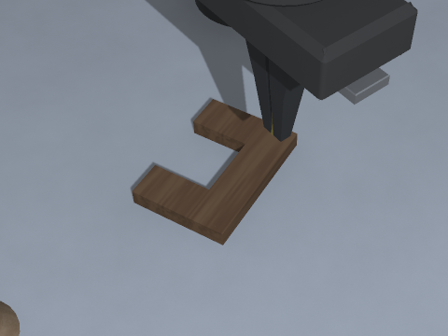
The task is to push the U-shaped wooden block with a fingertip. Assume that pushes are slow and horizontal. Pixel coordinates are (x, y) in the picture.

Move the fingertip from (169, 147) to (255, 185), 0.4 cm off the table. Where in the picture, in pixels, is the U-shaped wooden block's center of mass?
(224, 170)

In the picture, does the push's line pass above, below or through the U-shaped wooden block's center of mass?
Through it

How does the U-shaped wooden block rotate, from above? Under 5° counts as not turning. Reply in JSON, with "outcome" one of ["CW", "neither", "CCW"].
{"outcome": "neither"}
